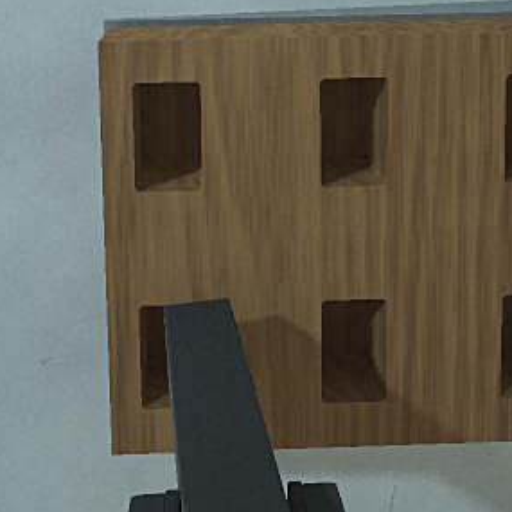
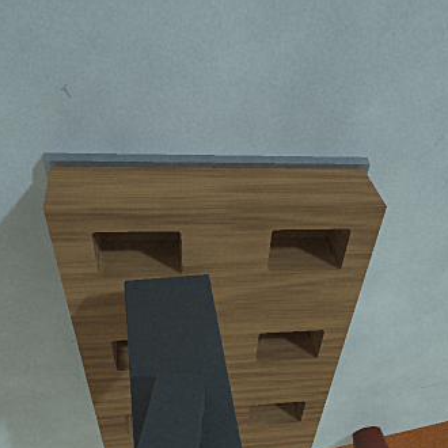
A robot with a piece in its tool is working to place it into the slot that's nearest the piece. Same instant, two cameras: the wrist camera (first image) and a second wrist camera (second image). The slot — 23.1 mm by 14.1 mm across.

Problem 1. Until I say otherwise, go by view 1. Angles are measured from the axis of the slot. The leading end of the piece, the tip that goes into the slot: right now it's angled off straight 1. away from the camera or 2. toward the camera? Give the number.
1
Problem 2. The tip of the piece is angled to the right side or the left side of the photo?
It is angled to the left side.
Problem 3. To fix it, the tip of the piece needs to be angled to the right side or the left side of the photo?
It needs to be angled to the right side.
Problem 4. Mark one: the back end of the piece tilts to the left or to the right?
right
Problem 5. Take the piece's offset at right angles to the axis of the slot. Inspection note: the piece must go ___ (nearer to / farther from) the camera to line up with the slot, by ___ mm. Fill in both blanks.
Farther from, 7.4 mm
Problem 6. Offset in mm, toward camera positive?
7.4 mm
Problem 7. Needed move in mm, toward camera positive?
-7.4 mm
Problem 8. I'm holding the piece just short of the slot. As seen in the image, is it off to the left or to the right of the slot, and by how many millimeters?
To the right, 5.5 mm
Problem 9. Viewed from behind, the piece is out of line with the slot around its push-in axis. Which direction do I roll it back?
Clockwise
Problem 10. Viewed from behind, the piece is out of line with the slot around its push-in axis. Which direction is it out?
Counterclockwise
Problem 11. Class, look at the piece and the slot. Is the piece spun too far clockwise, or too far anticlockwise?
anticlockwise
